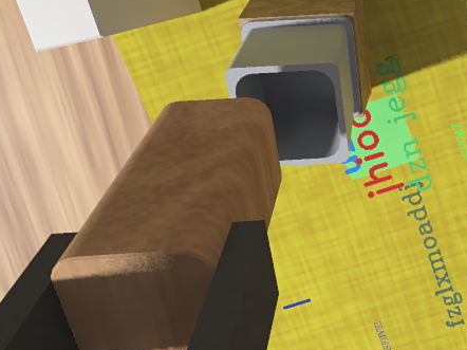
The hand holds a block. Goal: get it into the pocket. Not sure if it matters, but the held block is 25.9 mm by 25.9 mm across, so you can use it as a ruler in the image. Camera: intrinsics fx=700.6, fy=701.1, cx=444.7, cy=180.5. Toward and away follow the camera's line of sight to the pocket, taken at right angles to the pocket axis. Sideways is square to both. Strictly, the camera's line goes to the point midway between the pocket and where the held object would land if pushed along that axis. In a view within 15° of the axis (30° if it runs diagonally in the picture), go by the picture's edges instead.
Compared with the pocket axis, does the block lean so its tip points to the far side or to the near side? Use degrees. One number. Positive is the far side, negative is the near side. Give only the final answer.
0
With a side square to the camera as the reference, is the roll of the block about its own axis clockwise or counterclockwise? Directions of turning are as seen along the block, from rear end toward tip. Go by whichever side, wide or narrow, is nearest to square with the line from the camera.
Counterclockwise
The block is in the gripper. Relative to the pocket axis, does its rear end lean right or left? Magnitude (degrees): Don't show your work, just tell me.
0 deg
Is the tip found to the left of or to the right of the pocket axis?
Left
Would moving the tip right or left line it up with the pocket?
Right
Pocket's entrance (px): (289, 117)
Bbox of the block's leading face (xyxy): [158, 97, 282, 195]
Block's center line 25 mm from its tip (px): (198, 202)
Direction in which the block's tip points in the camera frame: [-0.07, -0.50, 0.86]
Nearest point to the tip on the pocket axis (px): (275, 162)
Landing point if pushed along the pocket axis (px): (243, 104)
